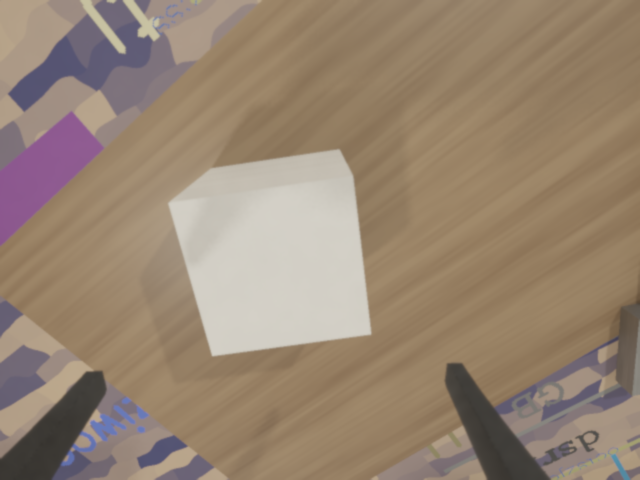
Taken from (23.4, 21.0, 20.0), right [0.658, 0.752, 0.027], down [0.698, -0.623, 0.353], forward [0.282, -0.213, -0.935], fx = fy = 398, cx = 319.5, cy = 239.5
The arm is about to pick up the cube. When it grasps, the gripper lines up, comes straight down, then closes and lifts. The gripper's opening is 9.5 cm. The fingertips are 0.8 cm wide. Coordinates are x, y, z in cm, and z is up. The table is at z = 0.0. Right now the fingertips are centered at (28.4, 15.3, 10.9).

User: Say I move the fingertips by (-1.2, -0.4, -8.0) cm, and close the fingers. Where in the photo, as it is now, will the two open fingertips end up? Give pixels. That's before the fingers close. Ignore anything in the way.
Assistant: (161, 250) and (367, 246)

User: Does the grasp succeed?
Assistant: Yes
